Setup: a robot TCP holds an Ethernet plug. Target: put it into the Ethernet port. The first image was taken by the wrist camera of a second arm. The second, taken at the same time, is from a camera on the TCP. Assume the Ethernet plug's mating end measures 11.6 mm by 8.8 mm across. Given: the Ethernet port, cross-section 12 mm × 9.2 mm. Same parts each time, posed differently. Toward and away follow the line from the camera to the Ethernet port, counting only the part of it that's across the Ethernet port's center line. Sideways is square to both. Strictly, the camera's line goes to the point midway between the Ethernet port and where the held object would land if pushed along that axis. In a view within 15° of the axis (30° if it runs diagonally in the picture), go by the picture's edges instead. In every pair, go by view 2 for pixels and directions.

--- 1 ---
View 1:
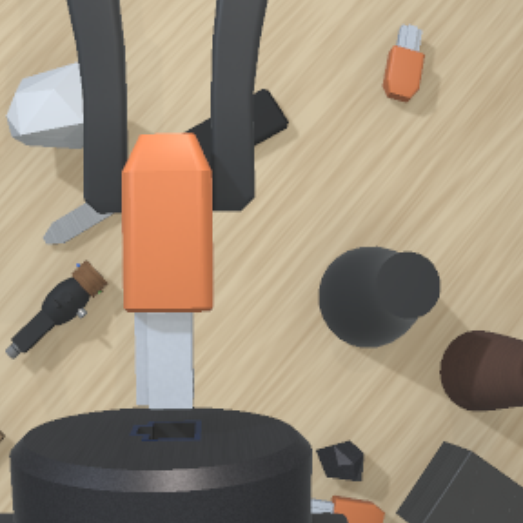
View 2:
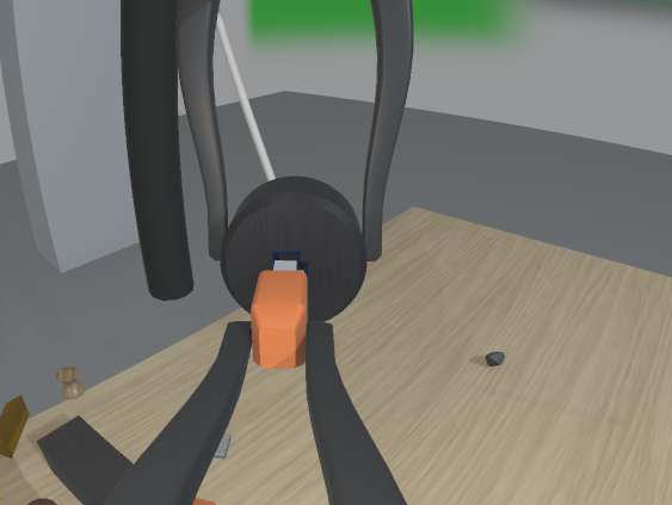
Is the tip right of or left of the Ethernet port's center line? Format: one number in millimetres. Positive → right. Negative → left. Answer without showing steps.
0
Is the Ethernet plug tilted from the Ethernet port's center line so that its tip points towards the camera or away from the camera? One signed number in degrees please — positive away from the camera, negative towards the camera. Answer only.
0
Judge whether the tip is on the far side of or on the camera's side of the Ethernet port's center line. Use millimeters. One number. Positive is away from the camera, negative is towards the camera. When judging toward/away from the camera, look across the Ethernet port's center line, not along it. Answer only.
0
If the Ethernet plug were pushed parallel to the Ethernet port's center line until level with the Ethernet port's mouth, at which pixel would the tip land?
(286, 271)

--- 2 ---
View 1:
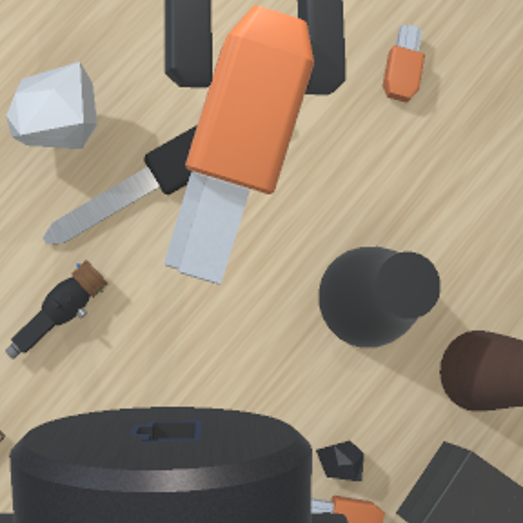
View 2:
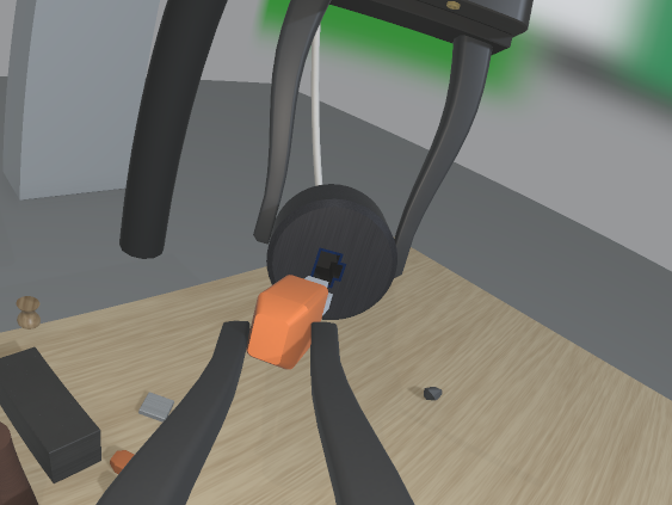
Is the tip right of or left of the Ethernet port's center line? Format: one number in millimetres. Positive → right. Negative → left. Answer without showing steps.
-4
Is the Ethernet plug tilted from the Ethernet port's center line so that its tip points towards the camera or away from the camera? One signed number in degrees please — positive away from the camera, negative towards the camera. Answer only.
12
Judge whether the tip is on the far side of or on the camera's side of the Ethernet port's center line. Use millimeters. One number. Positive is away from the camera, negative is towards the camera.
-1
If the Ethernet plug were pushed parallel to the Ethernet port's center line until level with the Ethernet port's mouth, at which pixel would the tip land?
(314, 265)

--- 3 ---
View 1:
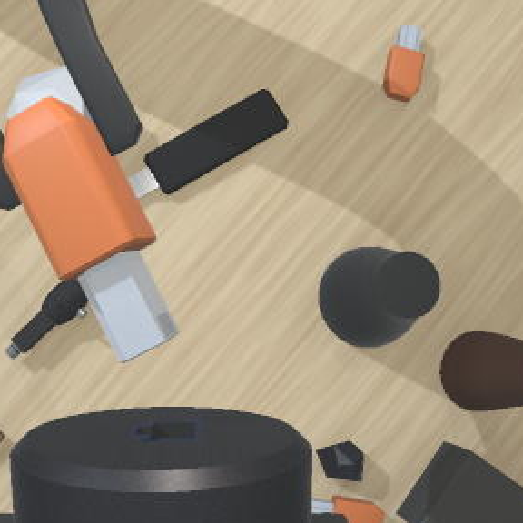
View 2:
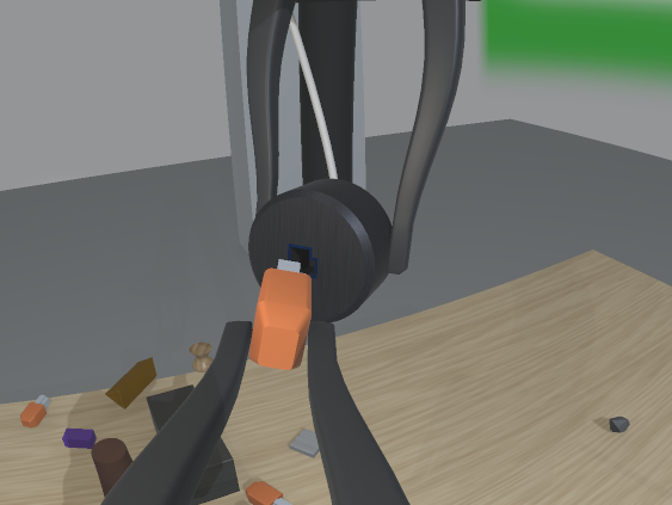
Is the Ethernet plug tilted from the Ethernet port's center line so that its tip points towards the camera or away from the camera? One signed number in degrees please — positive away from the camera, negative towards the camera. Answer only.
19
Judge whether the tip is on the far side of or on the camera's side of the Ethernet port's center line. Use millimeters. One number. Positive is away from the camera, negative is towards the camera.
-2
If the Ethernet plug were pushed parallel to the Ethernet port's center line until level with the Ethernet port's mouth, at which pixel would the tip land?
(306, 264)

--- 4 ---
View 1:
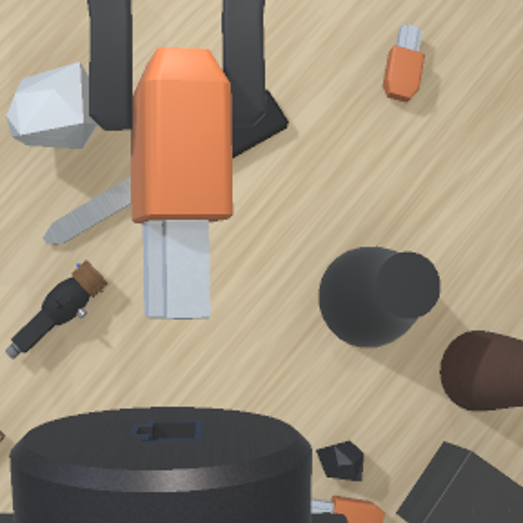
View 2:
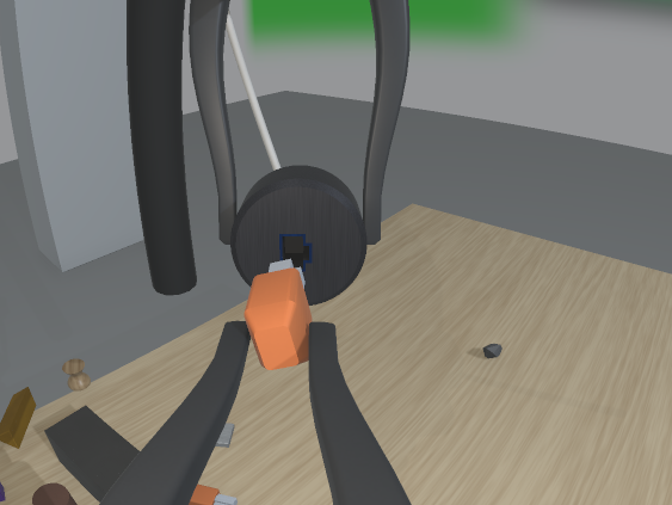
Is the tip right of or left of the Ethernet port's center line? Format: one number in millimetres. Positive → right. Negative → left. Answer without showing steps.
-1
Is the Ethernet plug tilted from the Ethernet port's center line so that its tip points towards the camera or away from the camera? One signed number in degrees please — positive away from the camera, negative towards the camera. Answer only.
0
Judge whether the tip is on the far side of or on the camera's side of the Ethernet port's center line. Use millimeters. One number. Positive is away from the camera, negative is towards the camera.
1
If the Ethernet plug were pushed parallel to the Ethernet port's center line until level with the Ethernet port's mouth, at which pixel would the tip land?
(288, 255)

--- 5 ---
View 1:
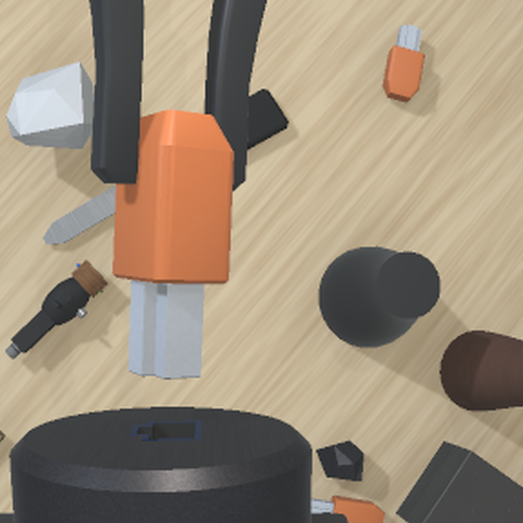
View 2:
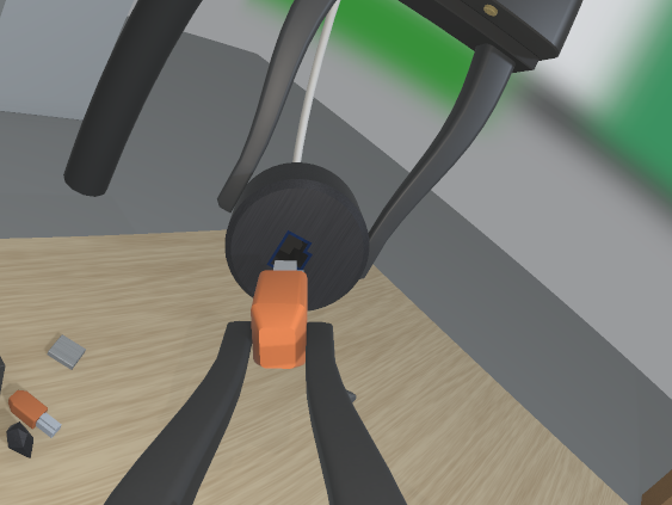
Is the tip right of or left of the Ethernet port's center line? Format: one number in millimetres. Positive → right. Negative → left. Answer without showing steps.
-1
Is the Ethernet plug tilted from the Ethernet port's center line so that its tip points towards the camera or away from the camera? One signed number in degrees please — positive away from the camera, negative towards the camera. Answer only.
2
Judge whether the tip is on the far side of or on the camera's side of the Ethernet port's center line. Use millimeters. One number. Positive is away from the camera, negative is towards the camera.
4
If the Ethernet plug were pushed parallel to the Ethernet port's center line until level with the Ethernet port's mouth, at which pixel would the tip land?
(286, 265)
